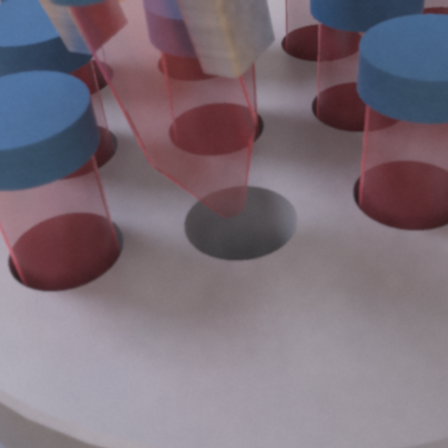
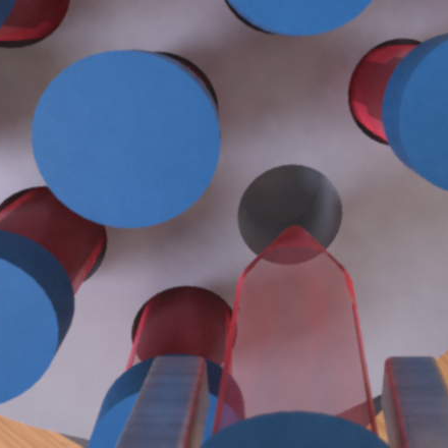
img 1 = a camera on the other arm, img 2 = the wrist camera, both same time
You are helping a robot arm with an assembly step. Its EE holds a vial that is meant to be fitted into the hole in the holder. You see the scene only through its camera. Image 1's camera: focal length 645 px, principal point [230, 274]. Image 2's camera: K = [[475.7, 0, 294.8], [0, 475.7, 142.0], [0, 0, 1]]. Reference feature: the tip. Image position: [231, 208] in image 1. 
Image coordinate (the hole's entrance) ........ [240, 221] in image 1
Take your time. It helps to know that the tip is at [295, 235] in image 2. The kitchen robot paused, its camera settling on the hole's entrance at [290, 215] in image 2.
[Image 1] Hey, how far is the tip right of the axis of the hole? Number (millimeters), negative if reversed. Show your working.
Tip at [231, 208], hole at [240, 221]
Gap along the axis ≈ 6.9 mm
Pushed straight in, it lands at [233, 228]
Its miss has a component of 7.6 px left
Scale that way ≈ 3.71 px/mm
Offset = 7.6 / 3.71 = 2.0 mm
Answer: -2.0
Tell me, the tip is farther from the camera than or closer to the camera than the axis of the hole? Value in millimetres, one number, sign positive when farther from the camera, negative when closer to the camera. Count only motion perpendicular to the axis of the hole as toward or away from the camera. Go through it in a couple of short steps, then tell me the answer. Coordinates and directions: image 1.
Image 1: tip at [231, 208], hole at [240, 221]
Image 2: tip at [295, 235], hole at [290, 215]
Let g be the gap along the axis, d the offset away from image 1's camera, and s the offset to the right in image 1
s ≈ -2.0 mm
In image 1 it looks 3.4 mm out along the axis: 0.76 g + 0.65 d = 3.4
In image 2 it looks 5.6 mm out along the axis: 0.37 g - 0.86 d - 0.36 s = 5.6
Solving: g = 6.8 mm, d = -2.7 mm
Answer: -2.7
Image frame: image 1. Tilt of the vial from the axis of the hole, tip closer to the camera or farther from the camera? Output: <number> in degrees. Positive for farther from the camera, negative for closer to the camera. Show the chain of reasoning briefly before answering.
If it were straight, the vial would be seen about 51° from end-on
It's seen about 49° from end-on
Its rear end leans 51 - 49 = 2° closer to the camera, so its tip points farther from the camera
Answer: 2
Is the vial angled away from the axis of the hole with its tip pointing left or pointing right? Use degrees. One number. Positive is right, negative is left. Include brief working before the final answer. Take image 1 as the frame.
Tip at [231, 208]
50 mm back along its center line: [158, 37]
If it were straight, that would be at [213, 20]
The difference has a component of 55.8 px left
At about 4.86 px/mm, that's 55.8 / 4.86 = 11.5 mm
Its rear end leans asin(11.5 / 50) = 13° that way, so its tip points right
Answer: 13
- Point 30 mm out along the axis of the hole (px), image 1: [232, 125]
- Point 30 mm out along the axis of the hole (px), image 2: [308, 261]
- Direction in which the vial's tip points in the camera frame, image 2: [0.00, -0.38, 0.92]
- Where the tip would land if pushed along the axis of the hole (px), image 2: [291, 226]
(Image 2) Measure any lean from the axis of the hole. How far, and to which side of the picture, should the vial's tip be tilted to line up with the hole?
11° to the left
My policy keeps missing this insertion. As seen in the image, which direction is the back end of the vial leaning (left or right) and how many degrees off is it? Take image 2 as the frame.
Left, 11 degrees
